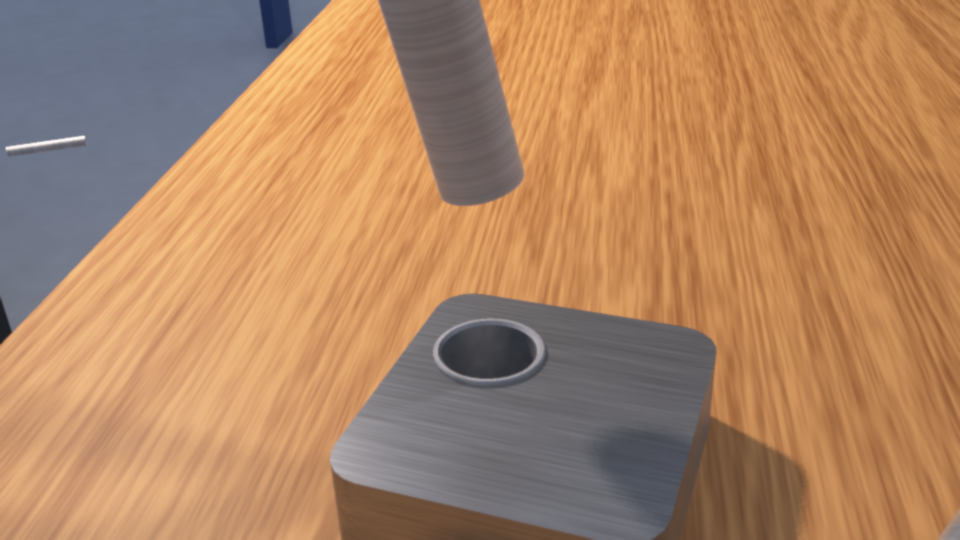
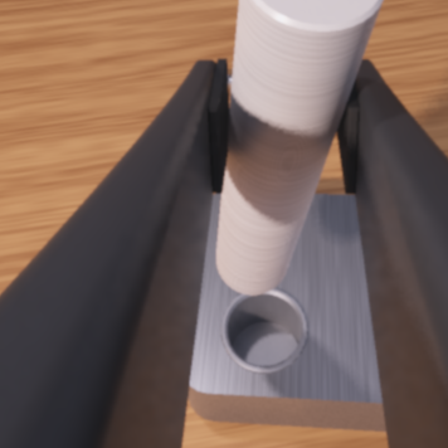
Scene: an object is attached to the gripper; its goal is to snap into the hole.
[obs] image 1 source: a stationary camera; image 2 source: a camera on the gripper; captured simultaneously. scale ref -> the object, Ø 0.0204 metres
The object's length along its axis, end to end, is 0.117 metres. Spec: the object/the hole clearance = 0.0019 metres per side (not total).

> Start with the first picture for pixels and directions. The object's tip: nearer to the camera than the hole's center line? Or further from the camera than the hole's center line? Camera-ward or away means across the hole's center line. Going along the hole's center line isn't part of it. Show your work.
The first picture: tip at (481, 182), hole at (489, 348)
The second picture: tip at (252, 257), hole at (263, 327)
Let g be the gap along the axis, d the offset away from the first picture's camera, and s the offset to the right in the first picture
s ≈ -0.3 mm
In the first picture it looks 38.3 mm out along the axis: 0.82 g + 0.57 d = 38.3
In the second picture it looks -2.3 mm across the axis (right is positive): -0.97 d - 0.26 s = -2.3
Solving: g = 45.0 mm, d = 2.5 mm
Answer: Further
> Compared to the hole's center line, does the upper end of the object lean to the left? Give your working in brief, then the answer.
Tip at (481, 182)
30 mm back along its center line: (447, 63)
If it were straight, that would be at (477, 56)
The difference has a component of 29.8 px to the left
At about 4.63 px/mm, that's 29.8 / 4.63 = 6.4 mm
Its upper end leans asin(6.4 / 30) = 12° that way, so its tip points to the right
Answer: Yes
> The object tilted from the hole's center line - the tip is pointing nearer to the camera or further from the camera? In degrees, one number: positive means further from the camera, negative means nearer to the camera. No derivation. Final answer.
3
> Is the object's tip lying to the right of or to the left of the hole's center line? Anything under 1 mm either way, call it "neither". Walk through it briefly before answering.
Tip at (481, 182), hole at (489, 348)
Gap along the axis ≈ 44.9 mm
Pushed straight in, it lands at (487, 343)
Its miss has a component of 1.3 px to the left
Scale that way ≈ 3.95 px/mm
Offset = 1.3 / 3.95 = 0.3 mm
Answer: neither
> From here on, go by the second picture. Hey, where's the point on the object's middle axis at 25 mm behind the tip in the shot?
(259, 223)
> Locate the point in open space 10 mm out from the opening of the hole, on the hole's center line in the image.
(263, 312)
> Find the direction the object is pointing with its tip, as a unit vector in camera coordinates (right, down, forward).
[-0.07, 0.59, 0.81]
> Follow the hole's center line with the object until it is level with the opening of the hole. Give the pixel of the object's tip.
(257, 330)
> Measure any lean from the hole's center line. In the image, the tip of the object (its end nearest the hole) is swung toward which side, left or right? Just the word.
left
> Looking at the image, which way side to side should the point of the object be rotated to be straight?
Right
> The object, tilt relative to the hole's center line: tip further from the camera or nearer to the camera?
Further
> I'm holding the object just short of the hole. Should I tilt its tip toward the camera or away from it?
Toward the camera.
